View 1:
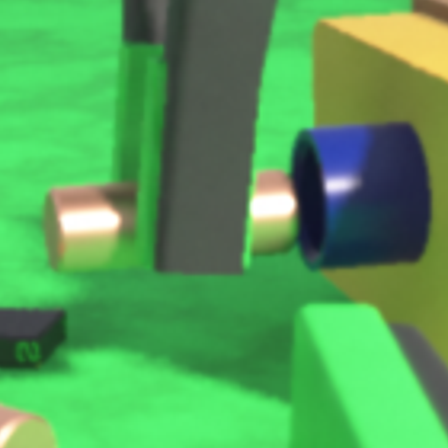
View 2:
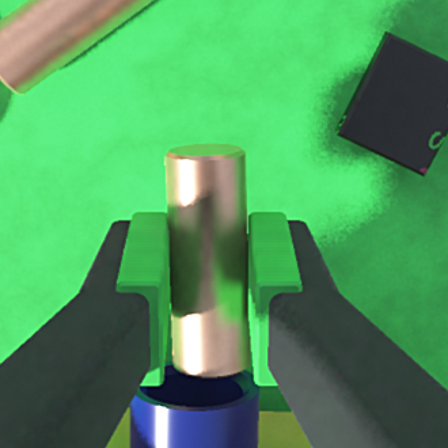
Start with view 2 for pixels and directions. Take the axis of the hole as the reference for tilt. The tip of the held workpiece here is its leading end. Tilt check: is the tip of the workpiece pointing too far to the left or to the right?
right

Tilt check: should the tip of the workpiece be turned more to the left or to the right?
left

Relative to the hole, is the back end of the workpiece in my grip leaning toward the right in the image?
No

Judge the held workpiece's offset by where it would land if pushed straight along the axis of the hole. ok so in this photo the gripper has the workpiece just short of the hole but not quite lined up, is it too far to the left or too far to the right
too far to the right

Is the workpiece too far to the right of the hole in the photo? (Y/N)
Y

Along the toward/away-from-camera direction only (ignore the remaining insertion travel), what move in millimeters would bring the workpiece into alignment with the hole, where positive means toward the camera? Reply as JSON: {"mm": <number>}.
{"mm": 2.0}

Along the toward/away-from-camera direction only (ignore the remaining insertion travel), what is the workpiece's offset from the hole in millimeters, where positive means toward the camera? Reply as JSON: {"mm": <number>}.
{"mm": -2.0}
